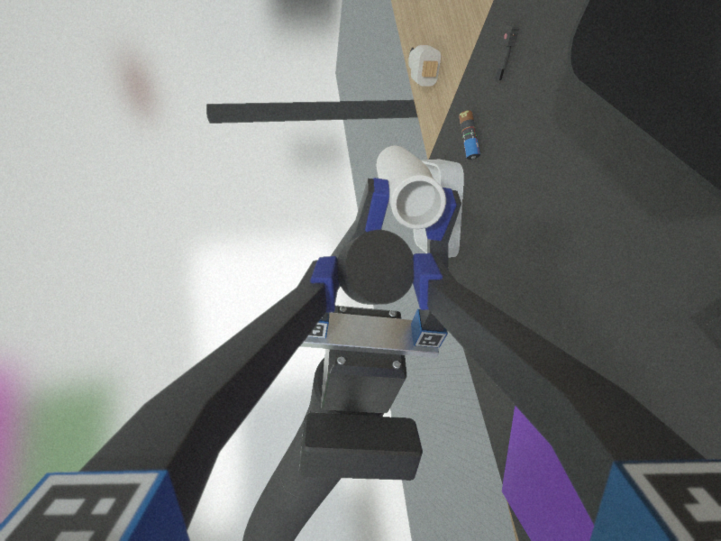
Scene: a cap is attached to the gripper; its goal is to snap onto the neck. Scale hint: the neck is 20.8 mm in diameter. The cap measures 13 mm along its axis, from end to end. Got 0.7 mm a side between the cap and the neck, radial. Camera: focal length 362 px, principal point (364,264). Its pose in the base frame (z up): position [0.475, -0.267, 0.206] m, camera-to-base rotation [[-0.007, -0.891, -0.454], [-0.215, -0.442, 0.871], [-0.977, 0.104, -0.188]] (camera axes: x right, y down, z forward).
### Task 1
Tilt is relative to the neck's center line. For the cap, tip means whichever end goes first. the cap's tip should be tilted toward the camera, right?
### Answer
yes

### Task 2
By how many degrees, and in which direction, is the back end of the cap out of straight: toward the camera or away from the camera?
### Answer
23°, toward the camera

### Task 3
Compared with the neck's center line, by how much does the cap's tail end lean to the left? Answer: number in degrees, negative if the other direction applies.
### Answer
-26

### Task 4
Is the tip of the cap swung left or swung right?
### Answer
It's swung left.

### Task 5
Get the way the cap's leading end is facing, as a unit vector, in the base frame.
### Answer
[-0.52, 0.84, 0.16]

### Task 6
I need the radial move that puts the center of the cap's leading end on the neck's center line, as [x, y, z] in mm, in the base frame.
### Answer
[24.3, -1.9, -18.9]

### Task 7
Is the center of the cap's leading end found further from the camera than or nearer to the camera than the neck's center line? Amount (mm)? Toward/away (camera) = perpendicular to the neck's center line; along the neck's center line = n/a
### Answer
19.3 mm further

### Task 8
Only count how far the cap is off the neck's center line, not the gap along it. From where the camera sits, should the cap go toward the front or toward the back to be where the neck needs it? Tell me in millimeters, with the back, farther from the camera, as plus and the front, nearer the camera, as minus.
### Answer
-19.3 mm

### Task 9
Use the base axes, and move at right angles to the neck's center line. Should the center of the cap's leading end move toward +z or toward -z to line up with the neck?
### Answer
-z
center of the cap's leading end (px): (369,270)
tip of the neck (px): (418,203)
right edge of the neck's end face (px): (444,197)
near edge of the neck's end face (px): (413,177)
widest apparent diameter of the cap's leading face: 69 px
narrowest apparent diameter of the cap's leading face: 64 px
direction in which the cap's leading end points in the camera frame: [-0.33, 0.11, 0.94]
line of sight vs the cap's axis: 21 degrees
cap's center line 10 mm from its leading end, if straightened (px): (369,280)
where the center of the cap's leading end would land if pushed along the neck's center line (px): (369,263)
